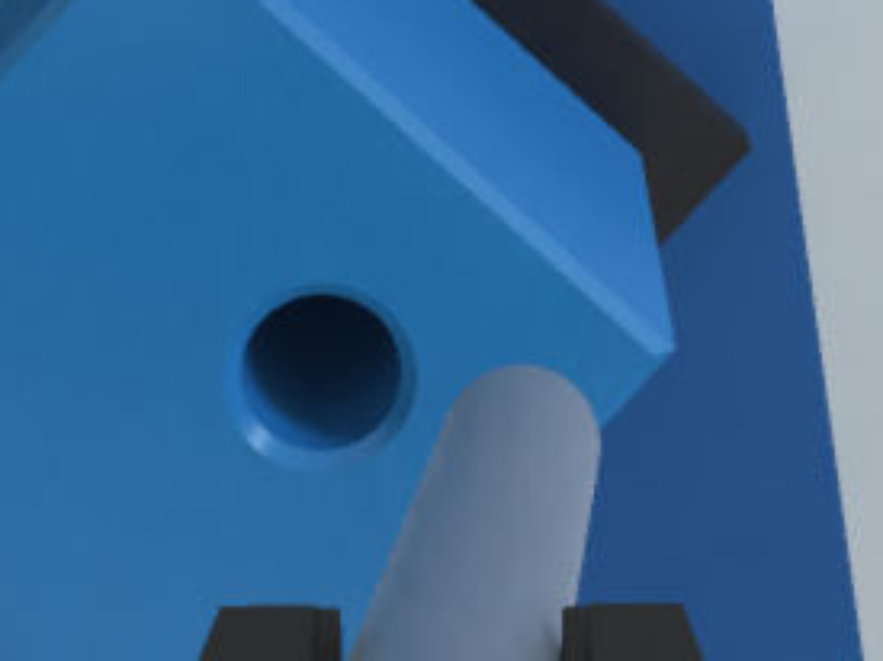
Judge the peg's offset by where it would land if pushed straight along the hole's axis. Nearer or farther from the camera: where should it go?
farther
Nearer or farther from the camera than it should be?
nearer
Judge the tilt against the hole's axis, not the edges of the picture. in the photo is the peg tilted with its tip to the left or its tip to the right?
right
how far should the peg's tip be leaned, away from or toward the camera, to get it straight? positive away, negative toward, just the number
-9°
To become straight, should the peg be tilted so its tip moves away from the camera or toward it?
It should be tilted so its tip moves toward the camera.
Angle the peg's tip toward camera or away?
toward
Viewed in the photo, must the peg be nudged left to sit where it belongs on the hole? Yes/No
Yes
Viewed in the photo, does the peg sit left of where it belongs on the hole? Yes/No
No
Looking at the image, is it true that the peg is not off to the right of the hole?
No
